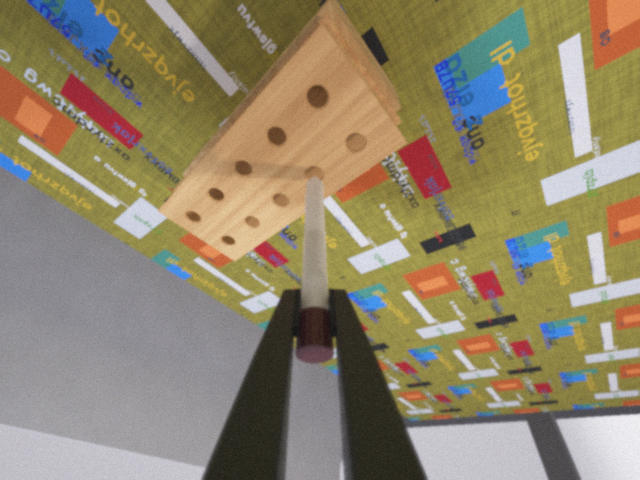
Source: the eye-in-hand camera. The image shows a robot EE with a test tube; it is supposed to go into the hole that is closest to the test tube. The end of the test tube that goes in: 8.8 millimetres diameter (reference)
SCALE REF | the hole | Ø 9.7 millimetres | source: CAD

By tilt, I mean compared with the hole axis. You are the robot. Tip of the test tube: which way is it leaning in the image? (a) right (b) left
b
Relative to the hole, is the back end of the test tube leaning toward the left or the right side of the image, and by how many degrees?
Toward the right side, 5 degrees
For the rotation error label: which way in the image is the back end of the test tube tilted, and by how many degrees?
Right, 5°
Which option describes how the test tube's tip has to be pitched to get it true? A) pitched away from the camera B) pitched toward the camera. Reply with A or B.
B
